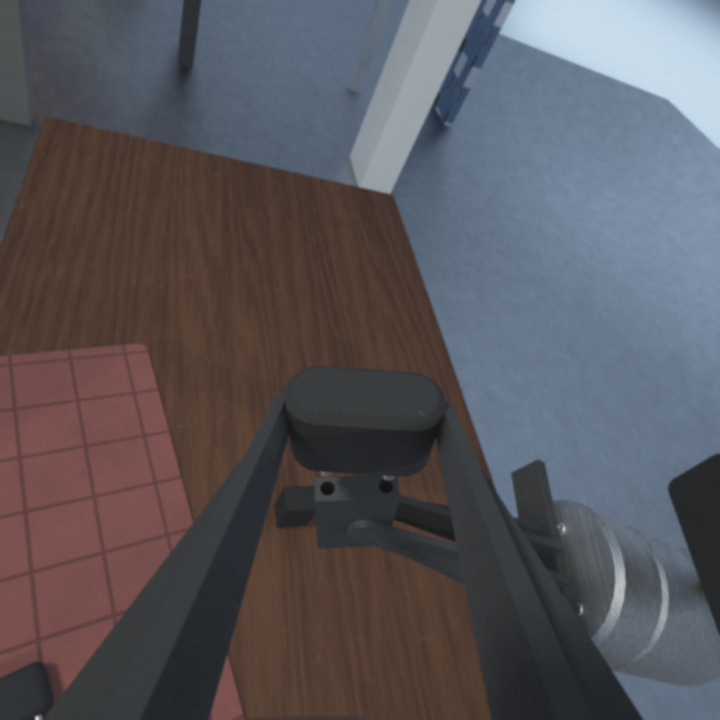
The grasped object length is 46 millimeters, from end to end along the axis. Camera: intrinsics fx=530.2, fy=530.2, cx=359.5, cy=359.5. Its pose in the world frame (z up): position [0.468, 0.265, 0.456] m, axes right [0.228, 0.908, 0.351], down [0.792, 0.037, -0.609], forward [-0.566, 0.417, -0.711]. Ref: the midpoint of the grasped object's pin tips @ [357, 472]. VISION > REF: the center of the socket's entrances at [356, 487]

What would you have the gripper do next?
Turn the grasped object 6 degrees counterclockwise, as seen from its tail end. Then slide it straight in.
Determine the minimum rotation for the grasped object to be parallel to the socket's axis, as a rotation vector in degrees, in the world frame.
[0, 0, 0]
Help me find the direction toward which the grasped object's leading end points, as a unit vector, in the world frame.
[0.00, 0.32, -0.95]
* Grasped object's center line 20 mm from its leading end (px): [360, 442]
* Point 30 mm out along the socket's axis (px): [361, 444]
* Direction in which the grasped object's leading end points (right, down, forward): [-0.04, 0.59, 0.81]
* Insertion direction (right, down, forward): [-0.04, 0.59, 0.81]
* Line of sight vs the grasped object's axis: 24 degrees
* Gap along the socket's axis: 11.2 mm
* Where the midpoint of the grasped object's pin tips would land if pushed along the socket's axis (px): [356, 487]
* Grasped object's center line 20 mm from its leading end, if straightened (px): [360, 442]
